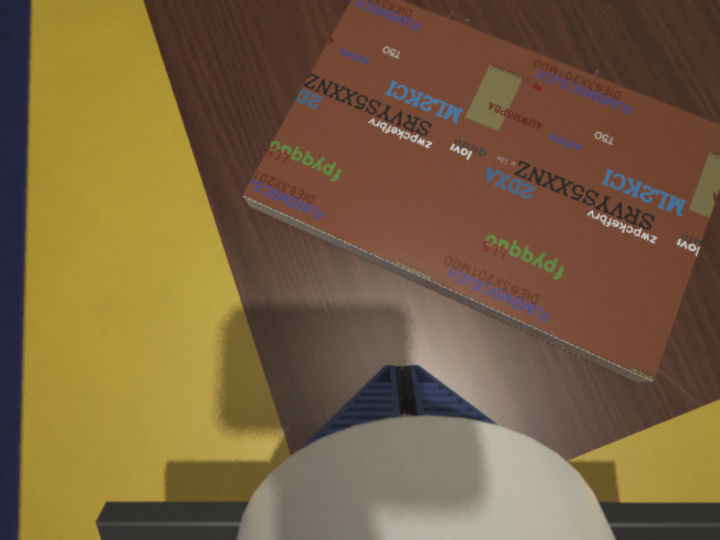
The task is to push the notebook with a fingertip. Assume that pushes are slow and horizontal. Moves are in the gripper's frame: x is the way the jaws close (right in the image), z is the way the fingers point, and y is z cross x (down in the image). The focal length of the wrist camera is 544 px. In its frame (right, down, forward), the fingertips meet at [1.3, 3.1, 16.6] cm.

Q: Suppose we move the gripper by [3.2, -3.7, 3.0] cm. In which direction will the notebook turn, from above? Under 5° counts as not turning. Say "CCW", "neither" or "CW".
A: CCW

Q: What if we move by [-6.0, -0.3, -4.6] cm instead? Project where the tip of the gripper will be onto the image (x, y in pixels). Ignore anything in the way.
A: [148, 482]

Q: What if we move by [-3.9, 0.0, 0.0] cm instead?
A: [273, 373]

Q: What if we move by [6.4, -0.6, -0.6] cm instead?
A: [626, 369]

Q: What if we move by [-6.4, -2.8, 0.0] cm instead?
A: [178, 293]
